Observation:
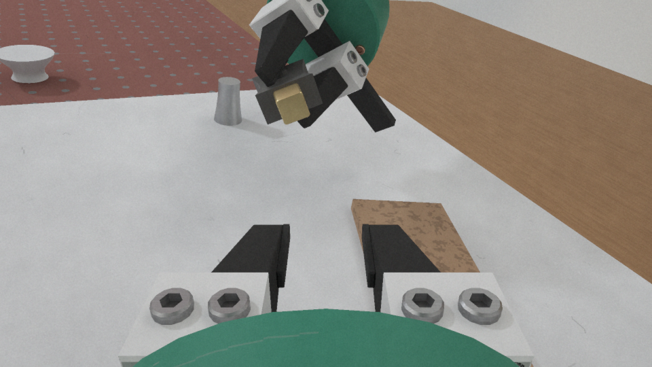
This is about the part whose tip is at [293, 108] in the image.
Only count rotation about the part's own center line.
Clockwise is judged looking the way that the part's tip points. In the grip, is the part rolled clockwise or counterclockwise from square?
Counterclockwise
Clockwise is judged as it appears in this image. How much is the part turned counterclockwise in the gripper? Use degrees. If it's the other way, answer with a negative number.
-19
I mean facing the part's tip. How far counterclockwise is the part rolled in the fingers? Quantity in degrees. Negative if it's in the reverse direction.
-19
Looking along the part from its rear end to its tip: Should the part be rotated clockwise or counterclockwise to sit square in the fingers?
Clockwise
